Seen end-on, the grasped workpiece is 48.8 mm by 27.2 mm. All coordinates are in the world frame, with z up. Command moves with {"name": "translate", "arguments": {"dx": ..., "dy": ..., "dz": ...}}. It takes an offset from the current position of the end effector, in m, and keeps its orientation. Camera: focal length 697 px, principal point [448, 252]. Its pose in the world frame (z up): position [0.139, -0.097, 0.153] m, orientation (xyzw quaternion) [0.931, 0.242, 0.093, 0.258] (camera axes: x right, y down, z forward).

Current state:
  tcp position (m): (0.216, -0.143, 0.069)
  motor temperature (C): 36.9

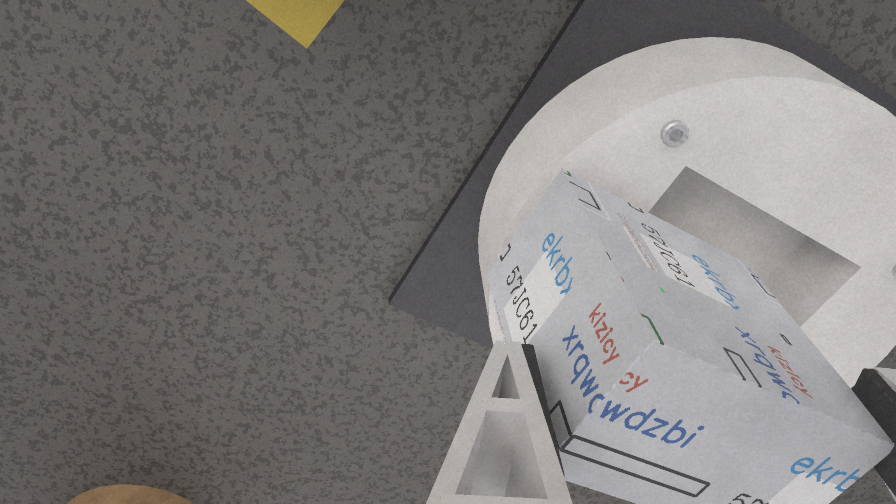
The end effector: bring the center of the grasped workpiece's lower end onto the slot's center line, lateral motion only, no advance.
{"name": "translate", "arguments": {"dx": 0.023, "dy": 0.010, "dz": 0.000}}
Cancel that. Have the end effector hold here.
{"name": "translate", "arguments": {"dx": 0.000, "dy": 0.000, "dz": 0.000}}
